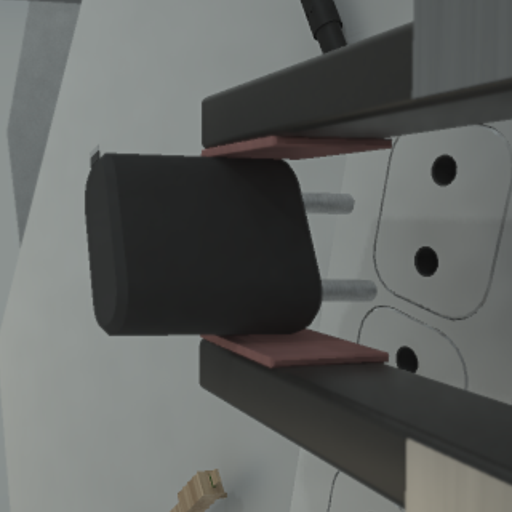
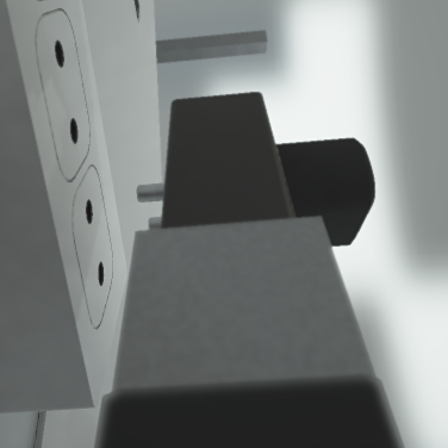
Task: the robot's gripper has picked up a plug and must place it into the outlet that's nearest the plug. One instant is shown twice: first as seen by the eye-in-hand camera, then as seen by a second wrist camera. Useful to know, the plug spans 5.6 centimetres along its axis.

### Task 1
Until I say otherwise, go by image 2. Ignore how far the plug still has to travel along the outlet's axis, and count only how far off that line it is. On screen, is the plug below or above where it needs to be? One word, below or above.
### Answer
above
